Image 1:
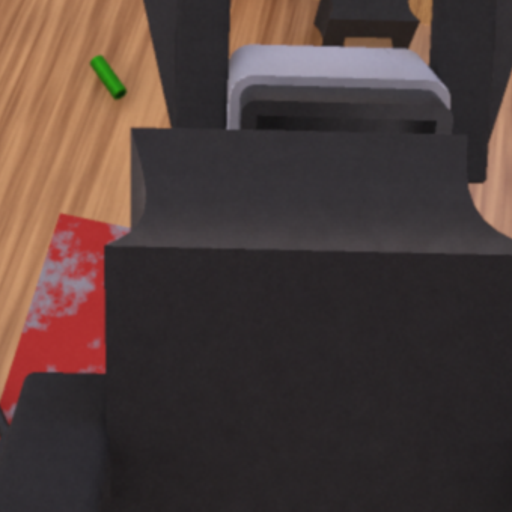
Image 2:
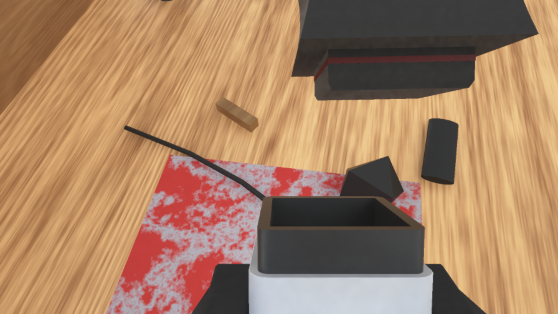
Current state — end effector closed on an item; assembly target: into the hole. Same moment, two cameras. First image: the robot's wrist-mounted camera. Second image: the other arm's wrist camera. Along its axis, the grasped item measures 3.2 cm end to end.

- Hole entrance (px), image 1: (339, 200)
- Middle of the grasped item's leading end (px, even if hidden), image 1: (282, 272)
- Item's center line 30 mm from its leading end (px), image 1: (313, 449)
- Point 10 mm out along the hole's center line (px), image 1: (349, 232)
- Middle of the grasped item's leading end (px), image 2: (381, 95)
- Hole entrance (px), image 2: (330, 210)
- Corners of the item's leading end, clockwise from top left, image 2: (317, 100), (331, 90), (469, 87), (417, 98)
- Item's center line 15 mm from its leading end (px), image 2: (381, 16)
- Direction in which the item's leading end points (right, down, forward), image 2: [0.02, 1.00, 0.08]
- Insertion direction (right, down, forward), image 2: [0.00, 1.00, 0.09]
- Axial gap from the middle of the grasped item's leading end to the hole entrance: 22.9 mm
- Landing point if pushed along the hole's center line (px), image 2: (378, 210)
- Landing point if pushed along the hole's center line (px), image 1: (271, 193)

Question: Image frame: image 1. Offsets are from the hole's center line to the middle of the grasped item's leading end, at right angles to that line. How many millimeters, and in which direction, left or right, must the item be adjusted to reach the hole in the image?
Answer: 8.9 mm, right

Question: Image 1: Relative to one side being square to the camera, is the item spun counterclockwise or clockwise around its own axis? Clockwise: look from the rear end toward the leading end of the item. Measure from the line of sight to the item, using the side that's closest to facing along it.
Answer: Clockwise

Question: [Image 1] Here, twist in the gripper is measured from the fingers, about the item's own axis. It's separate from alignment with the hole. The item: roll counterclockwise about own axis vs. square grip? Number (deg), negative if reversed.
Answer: 0

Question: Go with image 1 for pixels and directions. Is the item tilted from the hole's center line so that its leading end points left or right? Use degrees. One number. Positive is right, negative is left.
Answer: -1

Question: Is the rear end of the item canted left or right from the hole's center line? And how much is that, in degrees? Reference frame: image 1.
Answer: Right, 1°

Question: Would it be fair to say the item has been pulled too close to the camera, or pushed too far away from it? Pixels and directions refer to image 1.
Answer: pulled
